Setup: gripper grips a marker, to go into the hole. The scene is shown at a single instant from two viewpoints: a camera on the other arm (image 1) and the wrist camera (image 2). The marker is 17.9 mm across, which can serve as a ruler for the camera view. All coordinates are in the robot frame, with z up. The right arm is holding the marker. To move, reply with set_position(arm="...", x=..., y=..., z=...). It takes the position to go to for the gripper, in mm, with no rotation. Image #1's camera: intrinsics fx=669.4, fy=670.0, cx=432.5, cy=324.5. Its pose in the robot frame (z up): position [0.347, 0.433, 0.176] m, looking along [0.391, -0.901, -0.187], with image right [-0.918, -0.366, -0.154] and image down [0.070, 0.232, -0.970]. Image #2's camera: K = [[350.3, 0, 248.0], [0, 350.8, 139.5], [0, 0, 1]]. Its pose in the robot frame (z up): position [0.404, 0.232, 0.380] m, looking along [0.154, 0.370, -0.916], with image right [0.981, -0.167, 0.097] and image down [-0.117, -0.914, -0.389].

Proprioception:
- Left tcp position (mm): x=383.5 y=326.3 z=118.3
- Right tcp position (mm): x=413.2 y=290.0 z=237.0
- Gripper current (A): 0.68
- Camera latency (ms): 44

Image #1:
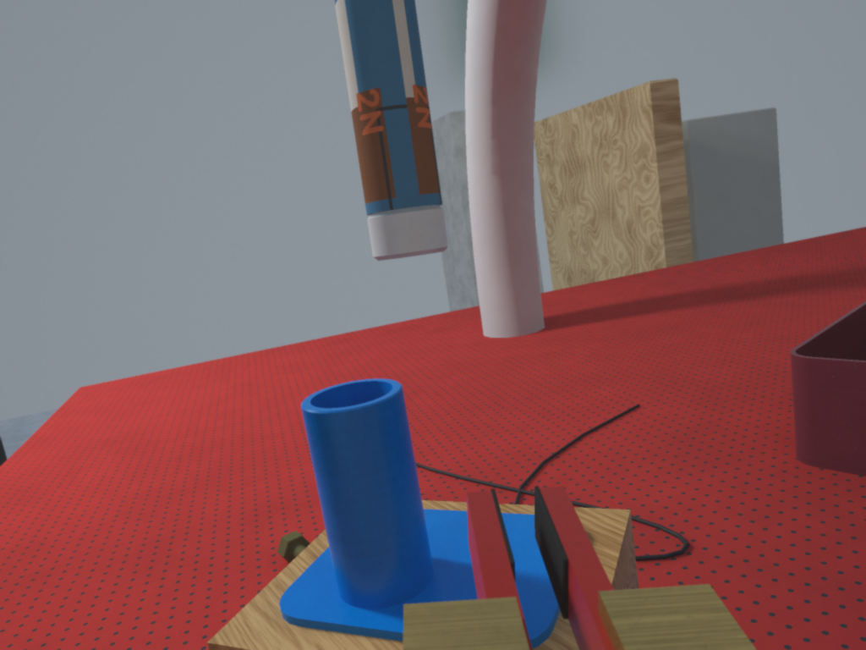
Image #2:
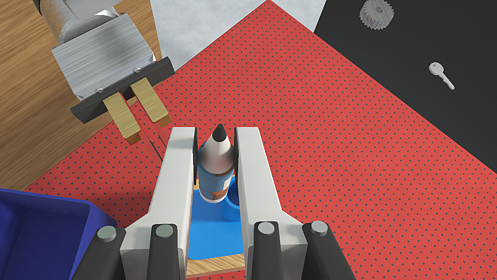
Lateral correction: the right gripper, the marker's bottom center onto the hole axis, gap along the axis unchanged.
set_position(arm="right", x=433.9, y=293.6, z=237.0)
